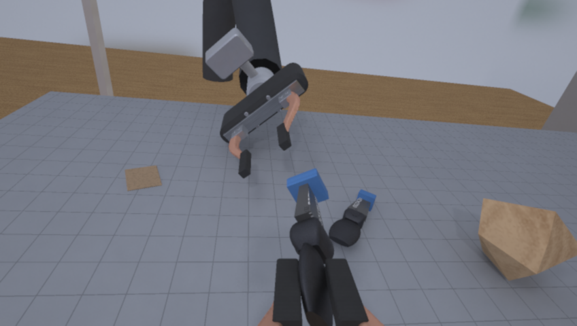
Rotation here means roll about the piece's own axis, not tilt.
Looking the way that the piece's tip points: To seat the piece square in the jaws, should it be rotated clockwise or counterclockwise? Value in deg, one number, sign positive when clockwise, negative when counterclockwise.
25
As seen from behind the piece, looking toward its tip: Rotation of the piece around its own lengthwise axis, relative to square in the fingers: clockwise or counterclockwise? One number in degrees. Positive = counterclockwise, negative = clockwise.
25
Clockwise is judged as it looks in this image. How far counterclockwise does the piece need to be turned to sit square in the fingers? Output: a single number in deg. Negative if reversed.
-25
